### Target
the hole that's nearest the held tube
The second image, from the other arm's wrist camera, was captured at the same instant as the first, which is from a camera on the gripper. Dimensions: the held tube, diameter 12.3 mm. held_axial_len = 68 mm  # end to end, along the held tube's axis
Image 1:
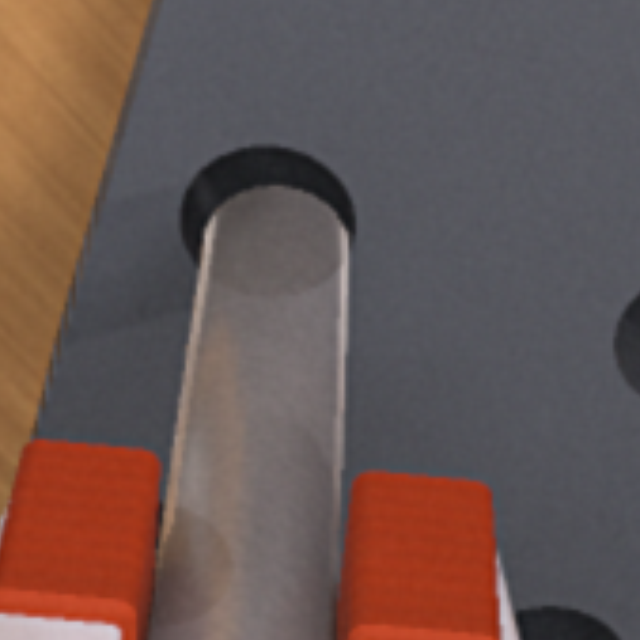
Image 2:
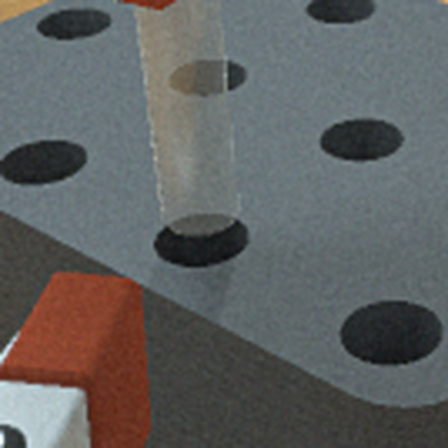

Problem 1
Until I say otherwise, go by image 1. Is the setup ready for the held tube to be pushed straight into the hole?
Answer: Yes. It's lined up and straight, so push it straight in.
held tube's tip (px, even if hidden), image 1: (276, 243)
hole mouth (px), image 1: (267, 223)
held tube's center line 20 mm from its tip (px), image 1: (264, 377)
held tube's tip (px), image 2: (201, 217)
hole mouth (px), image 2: (202, 239)
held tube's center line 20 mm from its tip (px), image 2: (189, 109)
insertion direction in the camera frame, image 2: [-0.01, 0.87, 0.50]
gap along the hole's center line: 3.7 mm
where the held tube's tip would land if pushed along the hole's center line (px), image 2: (203, 236)
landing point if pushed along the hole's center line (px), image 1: (278, 220)
